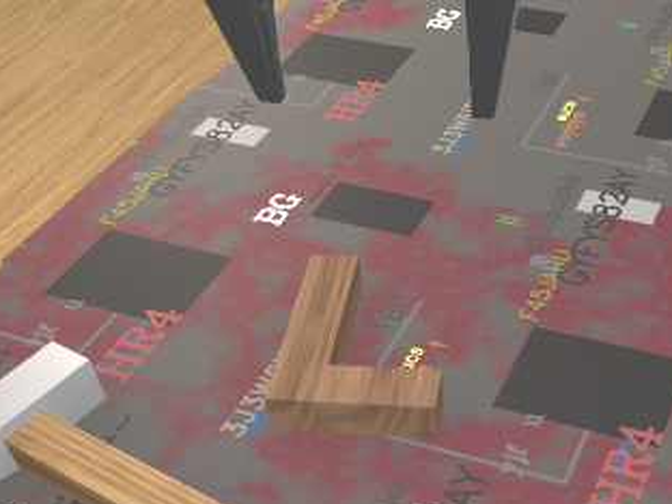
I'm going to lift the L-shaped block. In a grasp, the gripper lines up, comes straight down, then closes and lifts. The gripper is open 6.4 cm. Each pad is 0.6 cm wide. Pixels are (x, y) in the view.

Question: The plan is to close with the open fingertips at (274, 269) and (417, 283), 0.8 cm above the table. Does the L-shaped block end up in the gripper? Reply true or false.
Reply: true
